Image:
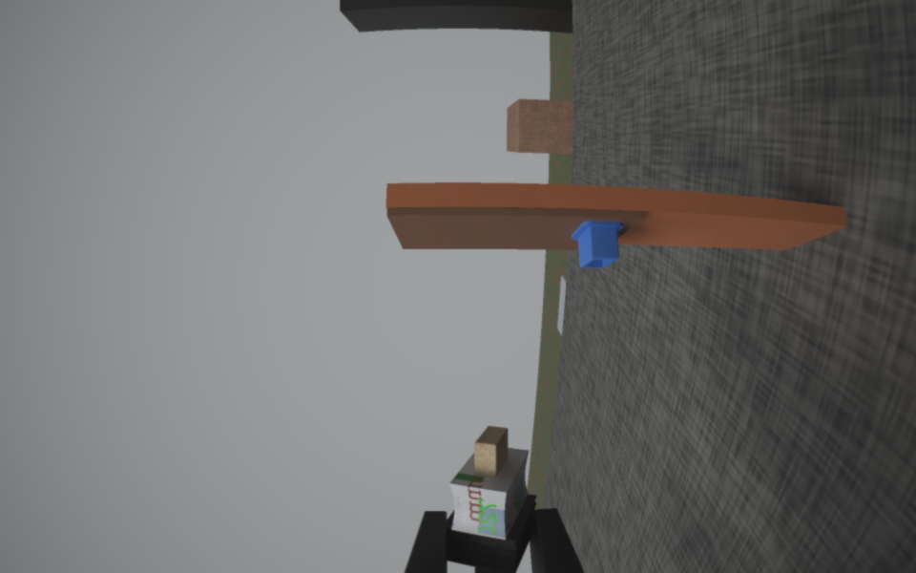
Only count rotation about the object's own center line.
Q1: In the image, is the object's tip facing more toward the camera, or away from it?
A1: toward
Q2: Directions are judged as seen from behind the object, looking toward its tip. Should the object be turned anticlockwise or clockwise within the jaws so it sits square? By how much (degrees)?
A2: clockwise, 21°
